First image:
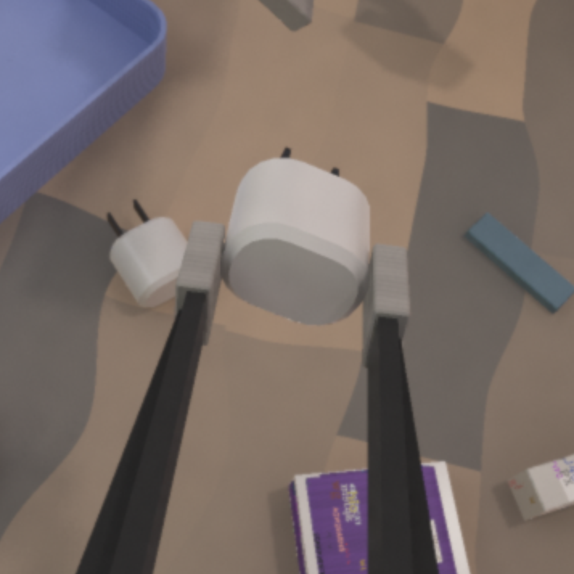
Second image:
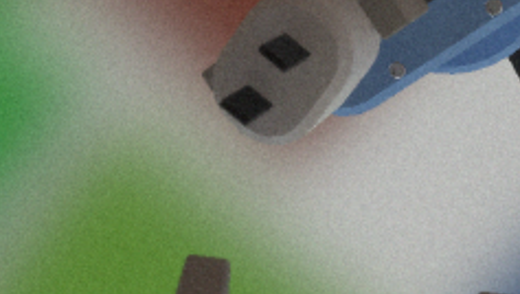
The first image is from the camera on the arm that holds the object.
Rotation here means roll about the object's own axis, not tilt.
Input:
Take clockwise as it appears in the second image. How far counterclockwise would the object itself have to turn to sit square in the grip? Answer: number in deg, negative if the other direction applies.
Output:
-18

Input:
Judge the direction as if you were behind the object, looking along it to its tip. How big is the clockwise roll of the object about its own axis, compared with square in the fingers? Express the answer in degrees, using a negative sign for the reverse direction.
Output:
18

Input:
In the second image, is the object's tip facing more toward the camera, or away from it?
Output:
toward

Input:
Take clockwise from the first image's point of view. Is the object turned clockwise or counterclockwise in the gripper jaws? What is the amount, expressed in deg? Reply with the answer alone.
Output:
clockwise, 18 degrees
